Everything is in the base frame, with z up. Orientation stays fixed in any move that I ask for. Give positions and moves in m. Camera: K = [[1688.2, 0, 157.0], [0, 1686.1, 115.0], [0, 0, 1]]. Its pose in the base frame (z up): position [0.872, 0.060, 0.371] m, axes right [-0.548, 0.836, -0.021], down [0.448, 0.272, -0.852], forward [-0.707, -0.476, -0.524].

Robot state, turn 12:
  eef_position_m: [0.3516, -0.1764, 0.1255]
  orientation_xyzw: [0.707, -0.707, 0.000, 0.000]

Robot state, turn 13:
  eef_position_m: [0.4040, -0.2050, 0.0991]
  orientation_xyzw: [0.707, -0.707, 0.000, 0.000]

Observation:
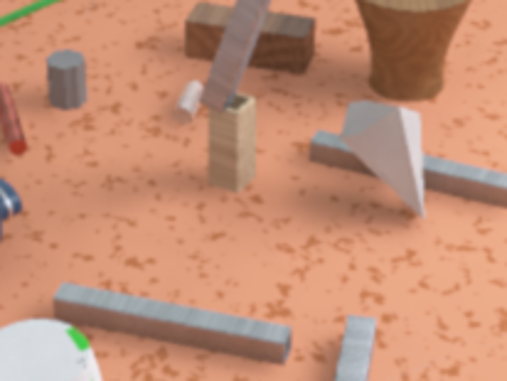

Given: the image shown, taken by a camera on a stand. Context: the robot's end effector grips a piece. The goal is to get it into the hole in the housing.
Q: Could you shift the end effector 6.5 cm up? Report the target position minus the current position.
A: [0.0000, 0.0000, 0.0650]
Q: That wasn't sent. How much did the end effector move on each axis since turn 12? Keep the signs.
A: [0.0524, -0.0286, -0.0264]
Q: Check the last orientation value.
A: [0.707, -0.707, 0.000, 0.000]
